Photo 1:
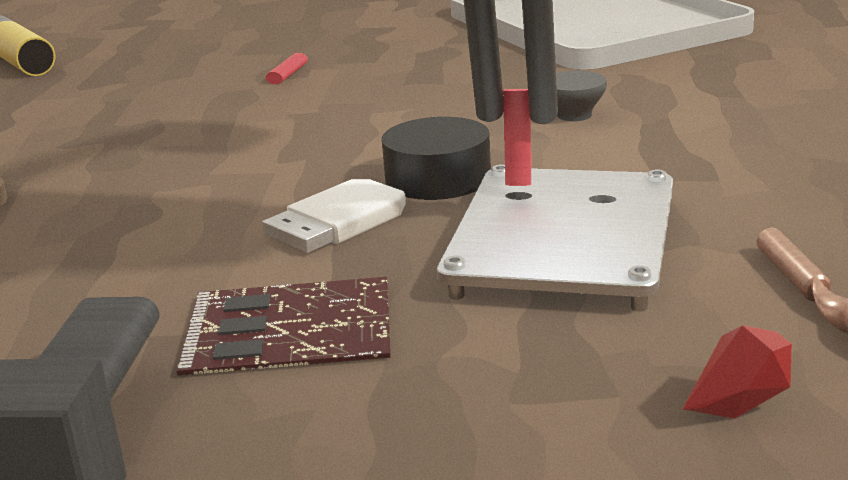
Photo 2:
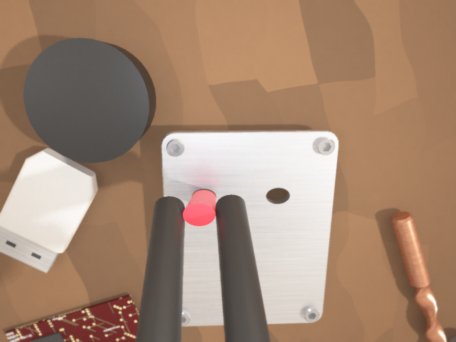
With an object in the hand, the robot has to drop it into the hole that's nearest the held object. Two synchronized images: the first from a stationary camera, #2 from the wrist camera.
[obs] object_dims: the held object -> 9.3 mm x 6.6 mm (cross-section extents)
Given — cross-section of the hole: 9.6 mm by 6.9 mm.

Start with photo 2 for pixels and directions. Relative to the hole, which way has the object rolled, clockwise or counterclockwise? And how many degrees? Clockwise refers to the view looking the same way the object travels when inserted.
0.0 deg
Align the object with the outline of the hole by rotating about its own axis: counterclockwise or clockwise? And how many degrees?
0.0 deg
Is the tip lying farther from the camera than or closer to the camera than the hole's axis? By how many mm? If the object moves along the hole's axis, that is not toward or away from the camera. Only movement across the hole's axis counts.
closer, 1 mm
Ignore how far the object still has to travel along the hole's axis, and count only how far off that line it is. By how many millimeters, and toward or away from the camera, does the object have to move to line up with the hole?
1 mm away from the camera.
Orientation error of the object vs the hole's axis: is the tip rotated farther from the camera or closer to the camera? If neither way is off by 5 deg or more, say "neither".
farther
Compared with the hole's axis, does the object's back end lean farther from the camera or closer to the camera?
closer
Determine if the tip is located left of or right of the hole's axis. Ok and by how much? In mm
0 mm
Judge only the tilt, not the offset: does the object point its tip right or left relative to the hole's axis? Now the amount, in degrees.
right, 2.0 deg
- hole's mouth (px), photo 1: (518, 195)
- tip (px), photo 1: (518, 184)
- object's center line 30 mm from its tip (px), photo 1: (516, 97)
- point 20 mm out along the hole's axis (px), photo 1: (516, 141)
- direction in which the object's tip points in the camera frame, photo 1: [0.04, 0.98, 0.22]
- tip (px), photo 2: (203, 198)
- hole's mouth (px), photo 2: (204, 197)
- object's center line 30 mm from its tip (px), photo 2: (199, 213)
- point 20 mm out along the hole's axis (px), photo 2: (203, 218)
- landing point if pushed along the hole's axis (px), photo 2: (203, 195)
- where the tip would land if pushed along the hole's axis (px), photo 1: (518, 194)
